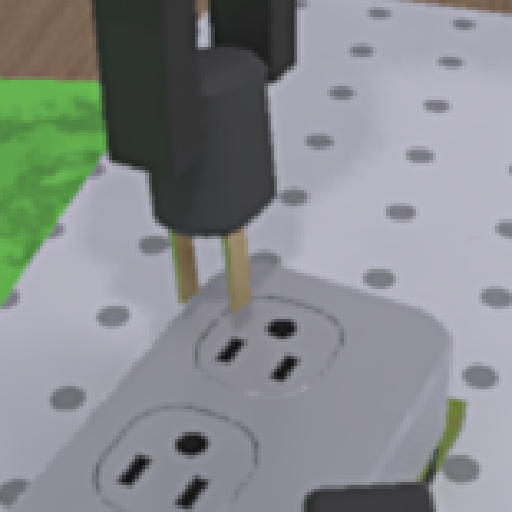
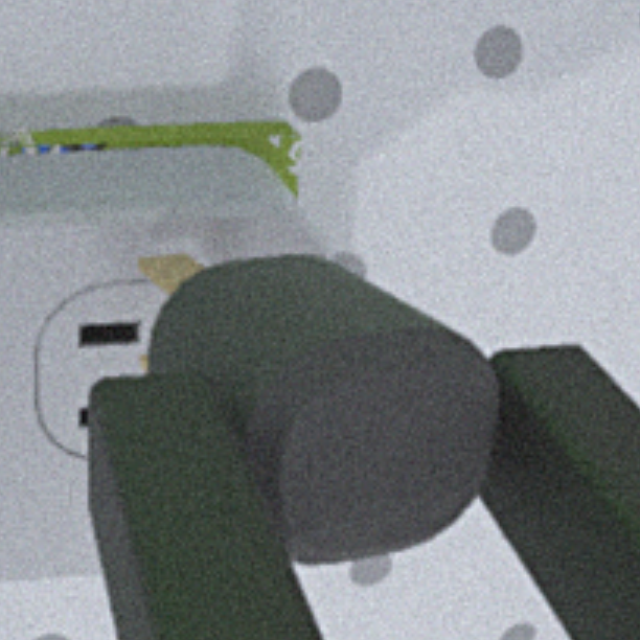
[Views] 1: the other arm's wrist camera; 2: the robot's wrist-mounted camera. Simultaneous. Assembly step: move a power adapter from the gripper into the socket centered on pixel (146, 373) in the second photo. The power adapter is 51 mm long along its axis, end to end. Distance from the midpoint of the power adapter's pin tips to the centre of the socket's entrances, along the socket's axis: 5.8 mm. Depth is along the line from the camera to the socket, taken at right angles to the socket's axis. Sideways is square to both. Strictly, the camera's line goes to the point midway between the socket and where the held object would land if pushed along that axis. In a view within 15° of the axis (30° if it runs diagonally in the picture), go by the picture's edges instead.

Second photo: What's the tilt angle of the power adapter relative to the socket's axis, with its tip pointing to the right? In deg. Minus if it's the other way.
-10
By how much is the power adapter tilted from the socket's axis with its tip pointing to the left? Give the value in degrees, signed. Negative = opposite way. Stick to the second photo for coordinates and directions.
10
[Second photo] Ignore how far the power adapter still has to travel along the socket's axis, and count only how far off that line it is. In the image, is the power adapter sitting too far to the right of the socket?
Yes
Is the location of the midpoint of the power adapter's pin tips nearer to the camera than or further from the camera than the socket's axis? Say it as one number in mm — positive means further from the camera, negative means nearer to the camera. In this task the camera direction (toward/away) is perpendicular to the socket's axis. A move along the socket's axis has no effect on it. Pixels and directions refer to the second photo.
-9.8
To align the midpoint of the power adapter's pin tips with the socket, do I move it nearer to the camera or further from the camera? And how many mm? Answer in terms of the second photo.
9.8 mm further
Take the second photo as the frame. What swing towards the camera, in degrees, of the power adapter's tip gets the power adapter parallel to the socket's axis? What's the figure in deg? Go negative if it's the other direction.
6
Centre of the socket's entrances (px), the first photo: (269, 344)
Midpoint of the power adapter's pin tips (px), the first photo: (227, 291)
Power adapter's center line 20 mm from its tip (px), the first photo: (216, 205)
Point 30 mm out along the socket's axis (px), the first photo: (266, 227)
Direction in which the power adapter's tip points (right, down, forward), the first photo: [0.08, 0.83, 0.55]
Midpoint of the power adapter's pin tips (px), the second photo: (199, 305)
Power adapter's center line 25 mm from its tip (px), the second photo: (278, 368)
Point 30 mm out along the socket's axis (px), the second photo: (191, 500)
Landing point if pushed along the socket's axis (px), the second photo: (190, 285)
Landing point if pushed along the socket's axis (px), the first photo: (228, 312)
